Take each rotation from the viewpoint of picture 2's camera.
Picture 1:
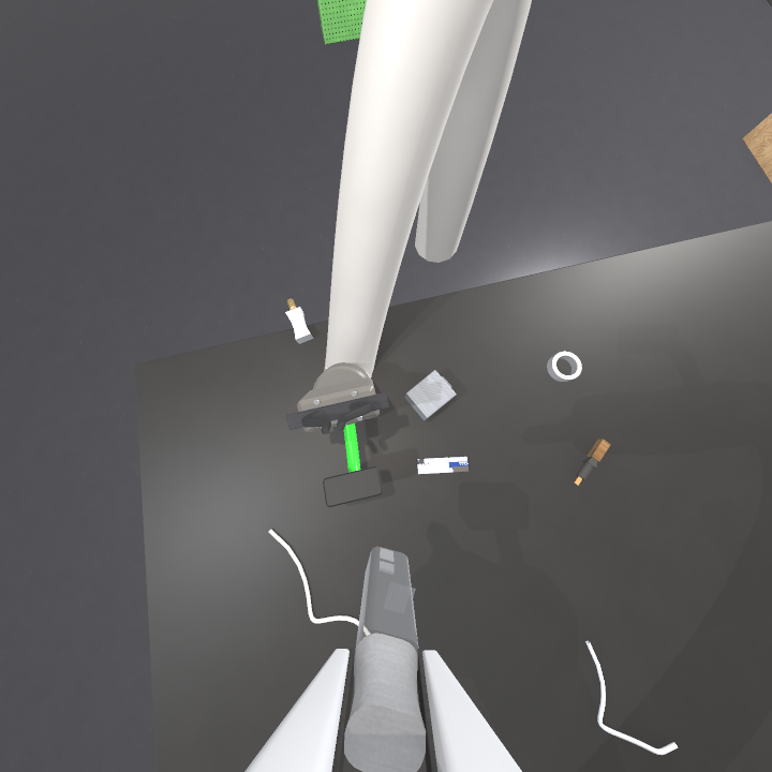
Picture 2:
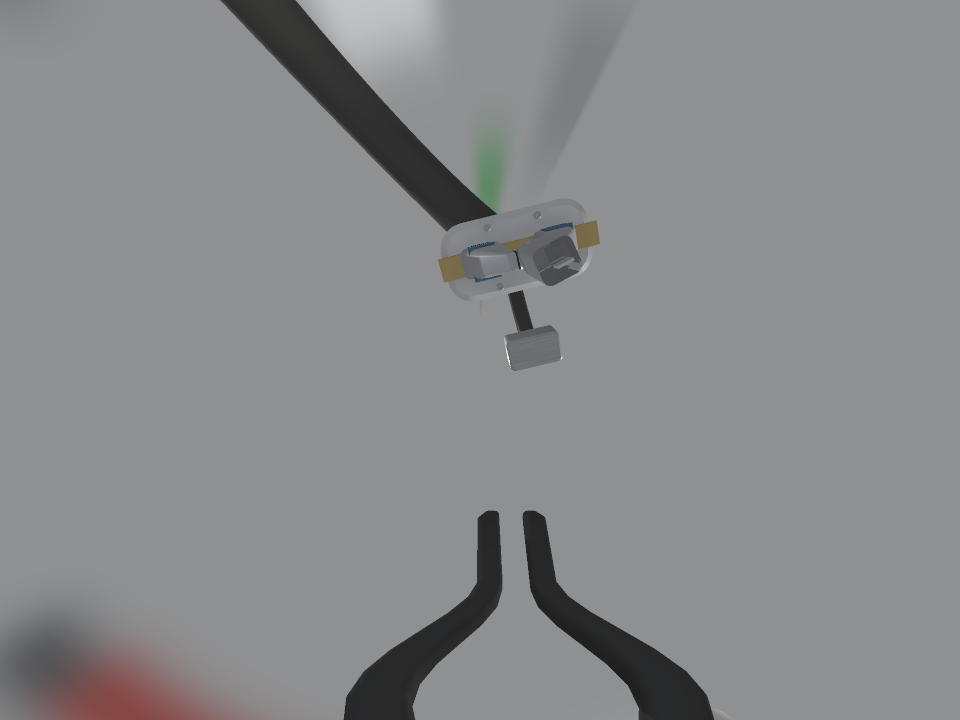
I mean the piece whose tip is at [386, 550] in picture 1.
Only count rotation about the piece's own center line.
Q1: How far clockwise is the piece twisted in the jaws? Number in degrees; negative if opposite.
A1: -14.9
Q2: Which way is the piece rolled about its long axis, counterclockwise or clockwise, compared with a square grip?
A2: counterclockwise
